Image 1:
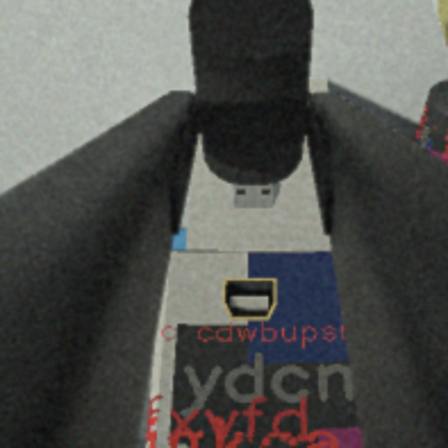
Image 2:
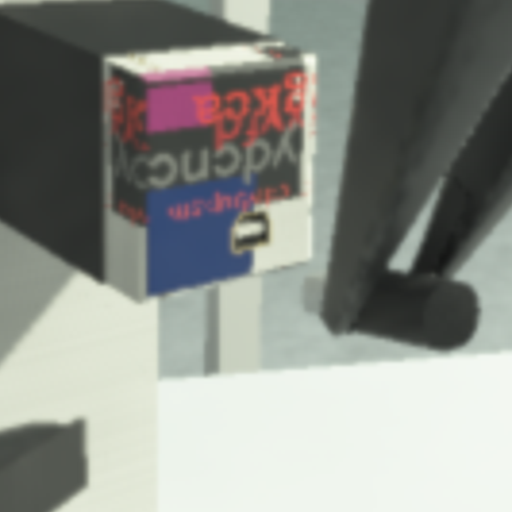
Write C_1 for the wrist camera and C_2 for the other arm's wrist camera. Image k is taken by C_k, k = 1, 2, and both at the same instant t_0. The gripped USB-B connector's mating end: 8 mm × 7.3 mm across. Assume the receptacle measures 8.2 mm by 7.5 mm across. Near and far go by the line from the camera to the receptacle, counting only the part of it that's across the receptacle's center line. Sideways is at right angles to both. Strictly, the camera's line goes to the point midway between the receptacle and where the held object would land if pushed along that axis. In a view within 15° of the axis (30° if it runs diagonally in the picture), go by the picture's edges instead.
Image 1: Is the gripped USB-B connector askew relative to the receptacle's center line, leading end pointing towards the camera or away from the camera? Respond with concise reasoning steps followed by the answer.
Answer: If it were straight, the gripped USB-B connector would be seen about 40° from end-on
It's seen about 28° from end-on
Its tail end leans 40 - 28 = 12° towards the camera, so its leading end points away from the camera
=> away
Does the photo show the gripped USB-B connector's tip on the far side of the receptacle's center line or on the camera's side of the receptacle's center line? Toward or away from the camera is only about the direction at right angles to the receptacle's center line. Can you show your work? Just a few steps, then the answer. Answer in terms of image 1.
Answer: Image 1: leading end at [253, 187], receptacle at [249, 298]
Image 2: leading end at [317, 289], receptacle at [252, 230]
Let g be the gap along the axis, d the offset away from image 1's camera, and s the offset to the right in image 1
s ≈ 0.5 mm
In image 1 it looks 17.2 mm out along the axis: 0.52 g + 0.85 d = 17.2
In image 2 it looks 4.7 mm across the axis (down is positive): 0.84 d + 0.55 s = 4.7
Solving: g = 24.5 mm, d = 5.3 mm
=> far side
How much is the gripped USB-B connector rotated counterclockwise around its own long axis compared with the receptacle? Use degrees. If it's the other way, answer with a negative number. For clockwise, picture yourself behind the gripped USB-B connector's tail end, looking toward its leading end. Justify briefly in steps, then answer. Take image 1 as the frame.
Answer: Across its leading end, its midline runs from [227, 187] to [280, 187]
Matched to the receptacle, that would run from [227, 187] to [280, 187]
So it's rolled about 0°
=> 0
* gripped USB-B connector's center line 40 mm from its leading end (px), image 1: [251, 17]
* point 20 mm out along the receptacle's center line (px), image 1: [249, 231]
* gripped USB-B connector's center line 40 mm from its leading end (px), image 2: [449, 316]
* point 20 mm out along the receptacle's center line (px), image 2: [308, 258]
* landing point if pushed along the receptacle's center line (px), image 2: [249, 253]
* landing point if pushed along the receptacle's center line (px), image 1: [252, 273]
